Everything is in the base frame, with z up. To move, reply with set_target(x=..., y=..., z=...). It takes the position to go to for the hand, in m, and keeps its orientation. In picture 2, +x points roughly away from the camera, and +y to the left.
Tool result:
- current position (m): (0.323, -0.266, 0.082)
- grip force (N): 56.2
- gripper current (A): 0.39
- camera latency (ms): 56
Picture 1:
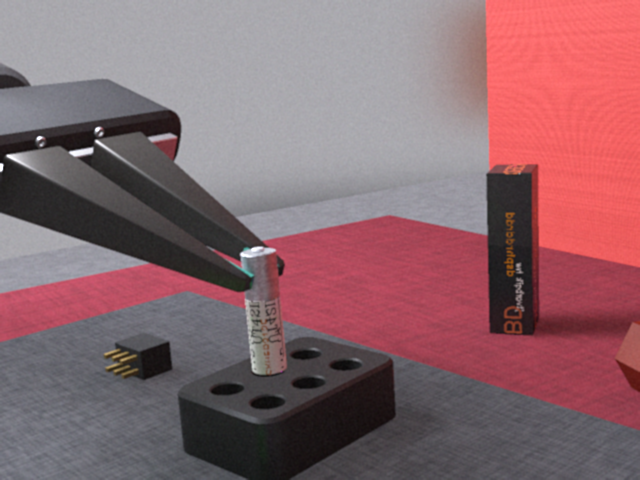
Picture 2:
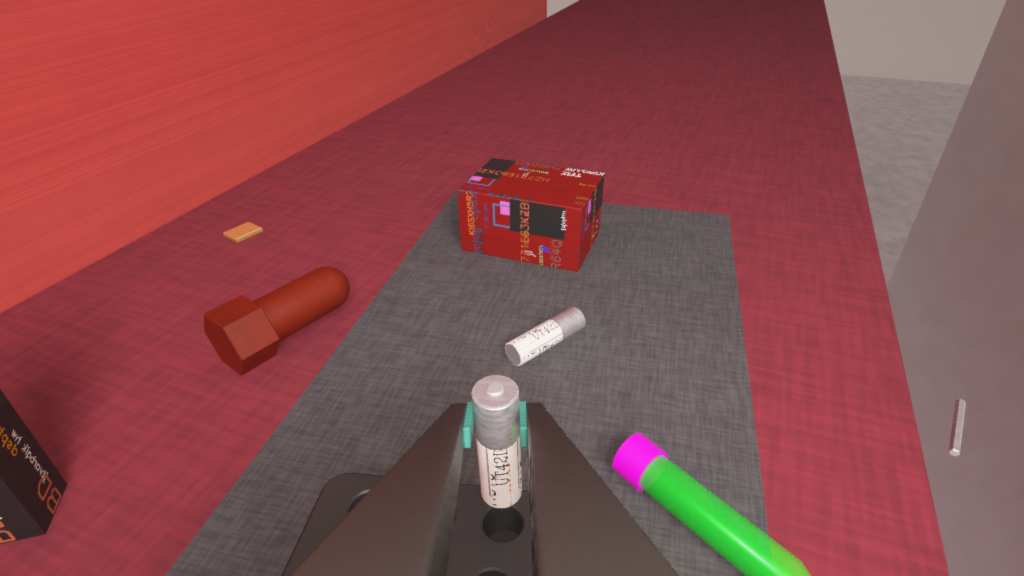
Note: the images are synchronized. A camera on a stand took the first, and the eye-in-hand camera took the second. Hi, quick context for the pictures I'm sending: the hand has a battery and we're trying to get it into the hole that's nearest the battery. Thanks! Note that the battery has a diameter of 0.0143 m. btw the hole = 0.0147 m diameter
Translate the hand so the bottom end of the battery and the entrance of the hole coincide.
set_target(x=0.321, y=-0.266, z=0.067)
